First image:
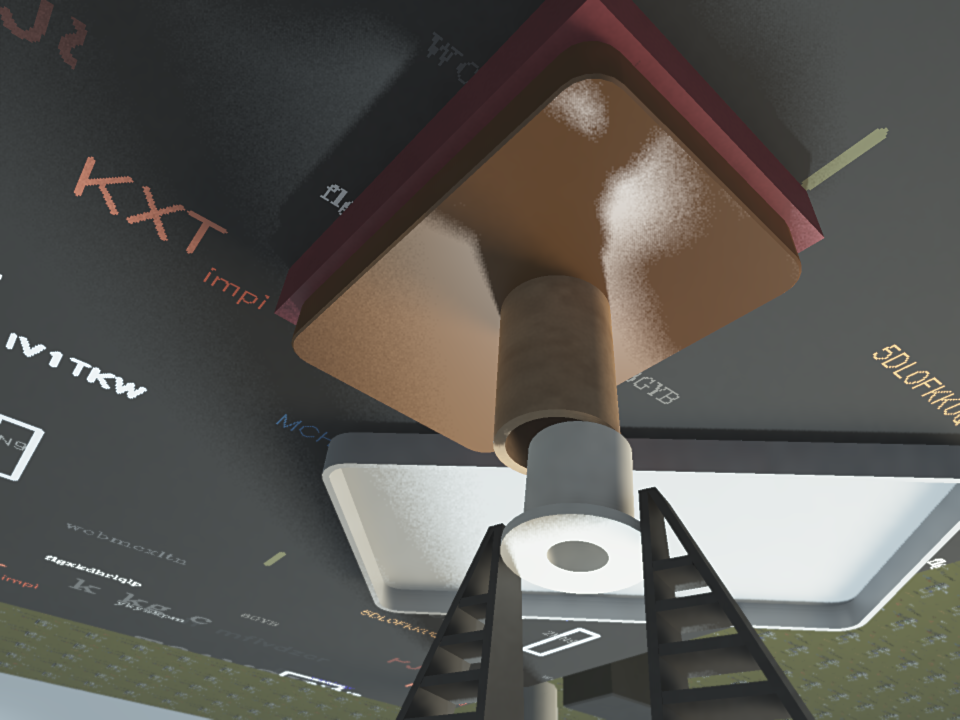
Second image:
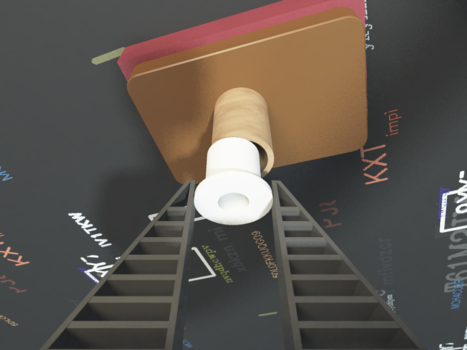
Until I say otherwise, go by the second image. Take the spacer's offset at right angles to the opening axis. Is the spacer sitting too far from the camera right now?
No
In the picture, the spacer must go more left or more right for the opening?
More right
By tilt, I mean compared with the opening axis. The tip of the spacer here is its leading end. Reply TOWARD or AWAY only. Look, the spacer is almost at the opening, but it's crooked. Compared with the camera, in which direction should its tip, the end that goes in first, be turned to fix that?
AWAY
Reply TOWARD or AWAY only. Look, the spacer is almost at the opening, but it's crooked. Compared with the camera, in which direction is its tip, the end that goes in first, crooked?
TOWARD
